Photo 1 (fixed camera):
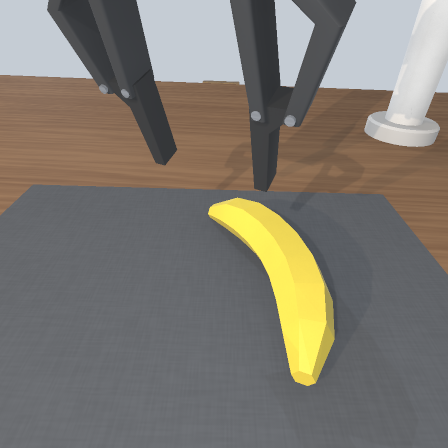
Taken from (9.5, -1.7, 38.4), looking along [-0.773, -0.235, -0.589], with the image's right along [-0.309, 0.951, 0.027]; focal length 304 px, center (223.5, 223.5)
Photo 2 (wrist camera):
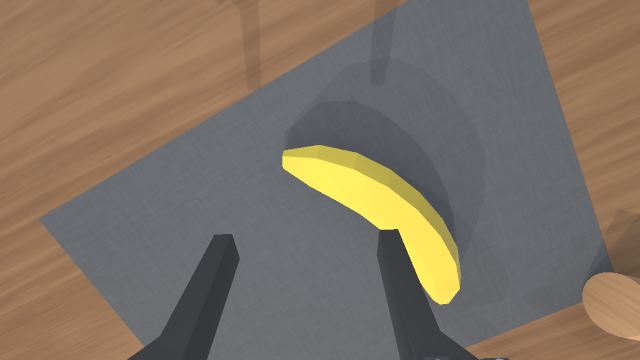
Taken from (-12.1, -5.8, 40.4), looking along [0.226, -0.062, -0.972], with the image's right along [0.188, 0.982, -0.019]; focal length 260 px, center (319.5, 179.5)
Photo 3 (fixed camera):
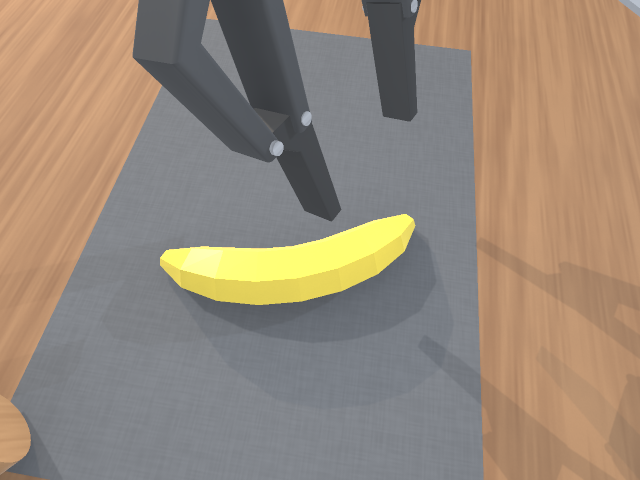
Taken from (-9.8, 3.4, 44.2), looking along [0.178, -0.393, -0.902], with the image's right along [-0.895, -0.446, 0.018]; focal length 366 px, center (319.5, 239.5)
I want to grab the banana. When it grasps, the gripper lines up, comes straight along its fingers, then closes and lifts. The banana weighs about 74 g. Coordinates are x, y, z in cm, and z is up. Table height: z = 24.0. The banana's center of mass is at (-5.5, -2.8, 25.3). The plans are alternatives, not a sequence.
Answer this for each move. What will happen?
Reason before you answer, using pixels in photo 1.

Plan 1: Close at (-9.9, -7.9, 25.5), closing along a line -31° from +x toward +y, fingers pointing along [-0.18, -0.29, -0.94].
Open fingertips: (189, 217) and (249, 191)
Their height above the table: 1.5 cm
Way in: clear.
The fingers overlap it by 1.1 cm from their tips.
They meet a corner or a slope.
That's too steep for friction to hold.
Answer: It slips out of the fingers as they lift.

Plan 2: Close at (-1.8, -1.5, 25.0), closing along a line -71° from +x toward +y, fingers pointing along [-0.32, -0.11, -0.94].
Open fingertips: (228, 307) and (341, 308)
Their height above the table: 1.0 cm
Way in: clear.
The fingers overlap it by 1.7 cm from their tips.
Width at the pads: 3.2 cm
Once gripped, the pads press on it head-on.
Weight: about 74 g
Center of mass: (274, 255)
The pads can hold that.
Answer: It's held firmly, and lifts cleanly.

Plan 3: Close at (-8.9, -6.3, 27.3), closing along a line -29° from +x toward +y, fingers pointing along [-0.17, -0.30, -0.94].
Open fingertips: (205, 208) and (266, 180)
Their height above the table: 3.3 cm
Way in: clear.
Between the pads: nothing. They close 0.5 cm short of it.
Answer: The fingers miss it, and close on air.

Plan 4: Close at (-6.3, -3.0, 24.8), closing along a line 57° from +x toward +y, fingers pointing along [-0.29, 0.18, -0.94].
Open fingertips: (242, 230) and (311, 279)
Their height above the table: 0.8 cm
Way in: a finger hits the banana at (301, 269).
Answer: A finger hits the banana on the way in.

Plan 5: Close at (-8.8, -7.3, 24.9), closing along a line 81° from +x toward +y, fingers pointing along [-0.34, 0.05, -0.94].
Open fingertips: (189, 208) and (261, 230)
Their height above the table: 0.9 cm
Way in: a finger hits the banana at (266, 223).
Answer: A finger hits the banana on the way in.
